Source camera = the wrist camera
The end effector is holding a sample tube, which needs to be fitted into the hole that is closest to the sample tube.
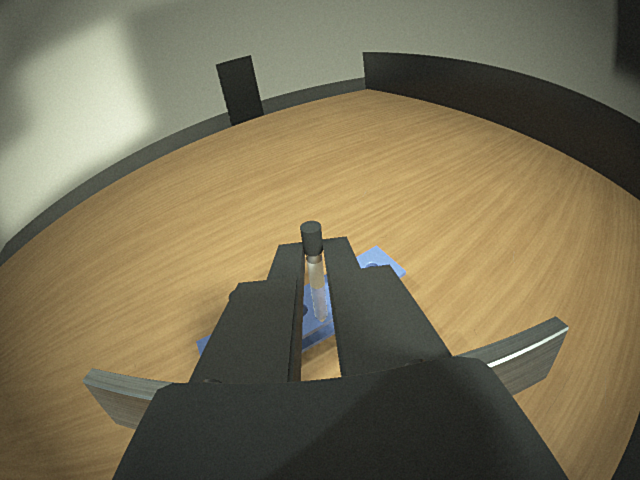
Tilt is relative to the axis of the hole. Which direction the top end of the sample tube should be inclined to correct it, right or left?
It should be inclined to the left.

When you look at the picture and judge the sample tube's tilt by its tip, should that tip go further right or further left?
The tip should go further right.

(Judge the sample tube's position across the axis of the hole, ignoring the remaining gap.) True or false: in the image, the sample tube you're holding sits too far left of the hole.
False

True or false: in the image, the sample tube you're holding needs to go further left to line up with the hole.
True

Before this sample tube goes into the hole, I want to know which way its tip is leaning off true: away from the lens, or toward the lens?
Toward the lens

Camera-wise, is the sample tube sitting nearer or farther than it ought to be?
nearer

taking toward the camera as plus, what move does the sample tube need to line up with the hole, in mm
-15 mm

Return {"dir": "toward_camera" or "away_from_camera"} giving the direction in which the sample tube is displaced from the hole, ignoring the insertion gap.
{"dir": "toward_camera"}
